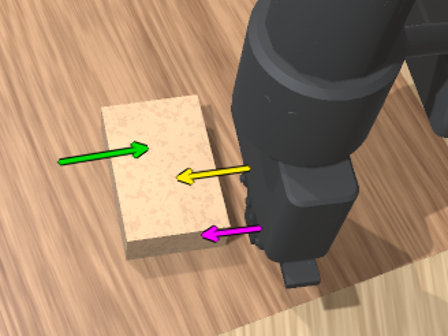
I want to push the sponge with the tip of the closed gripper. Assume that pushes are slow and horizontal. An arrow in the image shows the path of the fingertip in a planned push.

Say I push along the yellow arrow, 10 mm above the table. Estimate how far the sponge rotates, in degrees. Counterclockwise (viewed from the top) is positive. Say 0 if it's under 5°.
0

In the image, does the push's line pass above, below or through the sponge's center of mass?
Through it

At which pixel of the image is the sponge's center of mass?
(162, 175)

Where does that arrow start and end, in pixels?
From (247, 168) to (179, 177)
